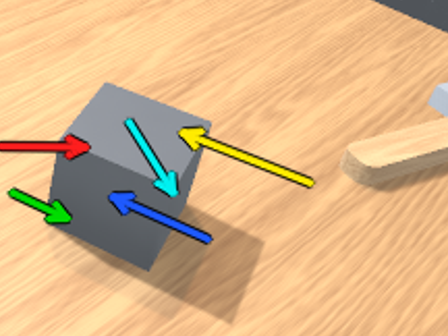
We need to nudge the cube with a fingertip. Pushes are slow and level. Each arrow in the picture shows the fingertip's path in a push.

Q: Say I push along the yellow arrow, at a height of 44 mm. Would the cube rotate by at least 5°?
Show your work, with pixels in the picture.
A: The push goes from (310, 182) to (183, 133).
In the picture, it goes mostly left.
The center of mass is at (126, 173). Projected to the push's height, it's at (134, 140).
The push's line passes above the center of mass.
Pushing left, above the center of mass, turns it counterclockwise.
Answer: Yes
